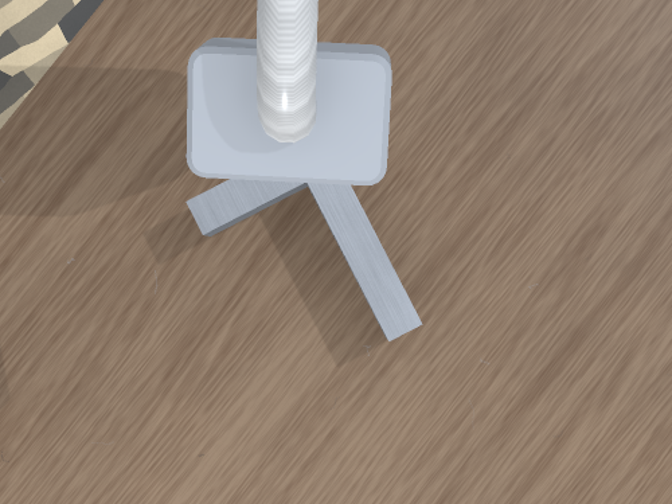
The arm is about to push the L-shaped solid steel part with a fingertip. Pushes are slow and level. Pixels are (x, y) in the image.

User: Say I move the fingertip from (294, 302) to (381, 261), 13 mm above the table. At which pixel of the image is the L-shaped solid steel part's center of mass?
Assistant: (317, 221)

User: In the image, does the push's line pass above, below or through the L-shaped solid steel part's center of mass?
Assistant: Below it

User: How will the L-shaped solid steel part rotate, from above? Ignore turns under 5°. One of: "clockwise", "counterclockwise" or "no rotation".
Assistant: counterclockwise
